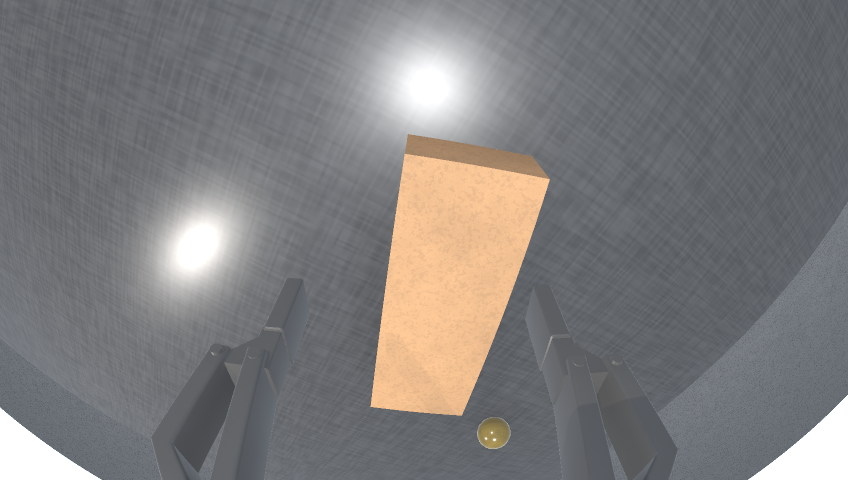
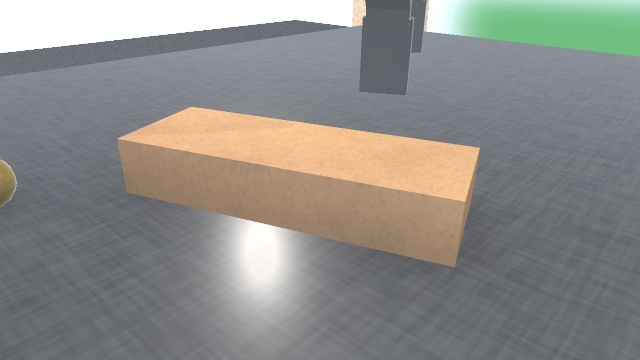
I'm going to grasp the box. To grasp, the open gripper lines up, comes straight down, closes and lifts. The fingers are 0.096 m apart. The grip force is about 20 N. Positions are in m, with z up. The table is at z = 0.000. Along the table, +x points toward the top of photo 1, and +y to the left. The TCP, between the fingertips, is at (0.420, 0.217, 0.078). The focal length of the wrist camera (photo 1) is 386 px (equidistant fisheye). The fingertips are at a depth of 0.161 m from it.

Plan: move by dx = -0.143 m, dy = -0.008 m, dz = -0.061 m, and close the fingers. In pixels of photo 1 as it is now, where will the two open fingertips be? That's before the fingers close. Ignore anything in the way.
(369, 388) and (491, 389)

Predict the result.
It's held firmly, and lifts cleanly.
